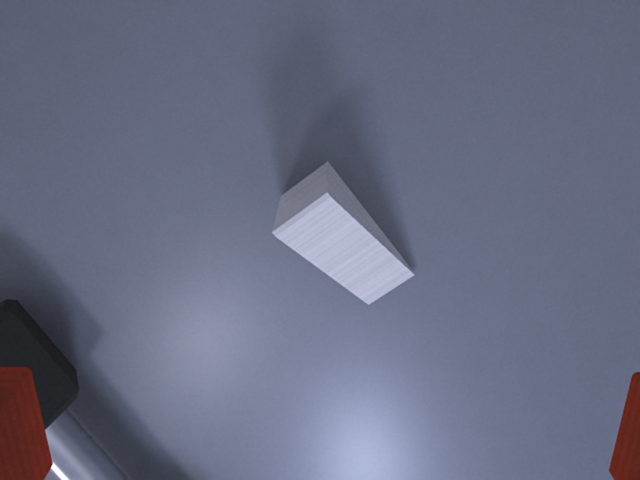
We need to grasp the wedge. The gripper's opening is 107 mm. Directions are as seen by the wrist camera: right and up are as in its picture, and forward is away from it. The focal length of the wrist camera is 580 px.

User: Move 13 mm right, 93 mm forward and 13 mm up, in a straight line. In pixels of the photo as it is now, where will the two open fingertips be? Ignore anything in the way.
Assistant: (208, 297) and (517, 299)

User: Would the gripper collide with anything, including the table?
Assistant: No.

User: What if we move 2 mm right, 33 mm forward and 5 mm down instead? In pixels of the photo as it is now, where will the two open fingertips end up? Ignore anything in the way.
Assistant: (115, 396) and (554, 399)
